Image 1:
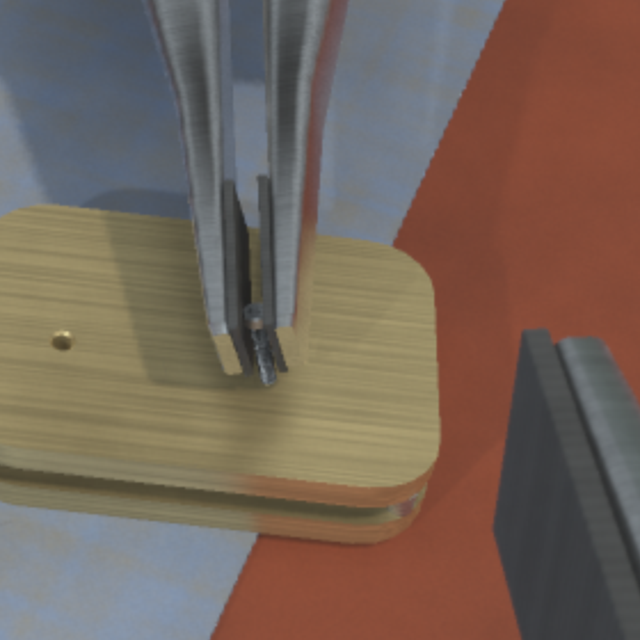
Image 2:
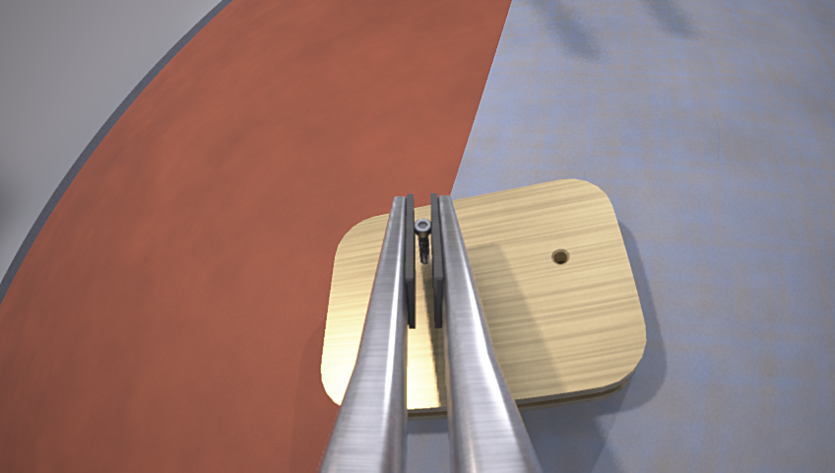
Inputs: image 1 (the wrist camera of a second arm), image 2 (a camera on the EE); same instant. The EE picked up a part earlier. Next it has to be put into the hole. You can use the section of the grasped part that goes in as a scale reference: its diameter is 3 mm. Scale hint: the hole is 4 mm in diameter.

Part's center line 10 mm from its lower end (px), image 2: (423, 241)

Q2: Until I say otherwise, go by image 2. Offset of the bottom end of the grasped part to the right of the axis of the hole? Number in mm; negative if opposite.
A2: -36.6

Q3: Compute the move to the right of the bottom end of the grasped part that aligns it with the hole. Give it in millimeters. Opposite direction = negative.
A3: 36.6
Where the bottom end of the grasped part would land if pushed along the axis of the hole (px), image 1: (267, 385)
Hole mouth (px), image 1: (62, 340)
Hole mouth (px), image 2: (560, 256)
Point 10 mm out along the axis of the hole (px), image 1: (64, 302)
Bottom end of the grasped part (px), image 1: (268, 379)
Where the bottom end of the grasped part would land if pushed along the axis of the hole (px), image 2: (426, 263)
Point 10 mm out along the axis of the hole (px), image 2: (558, 236)
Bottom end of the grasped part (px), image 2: (425, 260)

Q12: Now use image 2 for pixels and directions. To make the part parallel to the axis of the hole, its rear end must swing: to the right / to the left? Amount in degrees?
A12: 16° left

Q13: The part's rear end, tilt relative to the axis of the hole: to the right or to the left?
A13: Right

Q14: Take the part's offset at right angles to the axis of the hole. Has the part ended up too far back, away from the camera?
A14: Yes

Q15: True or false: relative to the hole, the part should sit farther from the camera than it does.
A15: False

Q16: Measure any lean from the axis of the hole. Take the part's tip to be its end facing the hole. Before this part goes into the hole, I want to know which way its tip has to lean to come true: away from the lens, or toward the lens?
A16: Toward the lens

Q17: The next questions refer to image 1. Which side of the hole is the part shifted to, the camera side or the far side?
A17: The camera side, 4.4 mm.

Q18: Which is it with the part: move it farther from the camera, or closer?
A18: Move it farther from the camera, 4.4 mm.
